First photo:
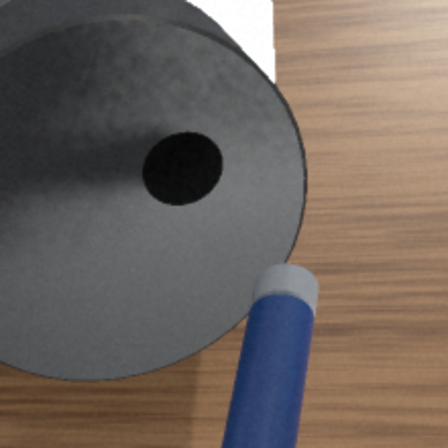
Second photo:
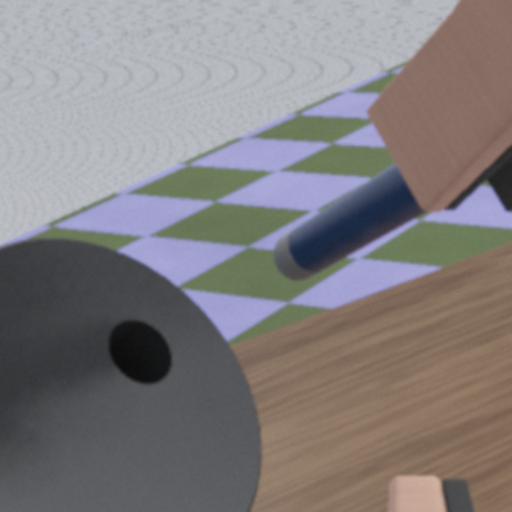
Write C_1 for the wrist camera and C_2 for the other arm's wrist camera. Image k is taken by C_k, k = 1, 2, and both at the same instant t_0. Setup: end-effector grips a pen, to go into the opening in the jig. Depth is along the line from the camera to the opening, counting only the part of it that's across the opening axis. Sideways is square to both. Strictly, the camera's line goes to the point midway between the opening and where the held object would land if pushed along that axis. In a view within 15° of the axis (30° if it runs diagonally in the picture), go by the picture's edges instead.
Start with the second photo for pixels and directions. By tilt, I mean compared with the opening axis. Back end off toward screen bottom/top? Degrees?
Toward screen bottom, 4°
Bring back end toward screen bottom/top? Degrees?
Toward screen top, 4°
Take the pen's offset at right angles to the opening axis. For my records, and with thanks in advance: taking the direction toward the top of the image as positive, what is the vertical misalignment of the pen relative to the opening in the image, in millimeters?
-6.7 mm
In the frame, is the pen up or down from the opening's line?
It's down from the line in the frame.
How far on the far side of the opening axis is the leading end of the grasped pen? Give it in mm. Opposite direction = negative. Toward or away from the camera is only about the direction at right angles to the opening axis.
+5.8
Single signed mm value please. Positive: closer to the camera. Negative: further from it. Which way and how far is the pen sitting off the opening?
-5.8
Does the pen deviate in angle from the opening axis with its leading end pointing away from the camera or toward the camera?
away
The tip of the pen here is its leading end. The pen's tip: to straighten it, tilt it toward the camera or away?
Toward, by 21°.
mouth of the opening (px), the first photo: (182, 169)
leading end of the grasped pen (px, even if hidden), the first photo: (286, 284)
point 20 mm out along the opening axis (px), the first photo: (204, 208)
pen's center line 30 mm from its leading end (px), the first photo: (264, 413)
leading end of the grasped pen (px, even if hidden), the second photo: (294, 257)
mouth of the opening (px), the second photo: (140, 351)
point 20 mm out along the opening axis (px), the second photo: (189, 305)
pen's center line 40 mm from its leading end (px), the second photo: (387, 201)
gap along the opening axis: 42.9 mm
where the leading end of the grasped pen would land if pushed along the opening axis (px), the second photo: (179, 361)
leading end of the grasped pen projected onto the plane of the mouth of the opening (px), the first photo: (225, 187)
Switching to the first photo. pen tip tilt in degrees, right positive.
21
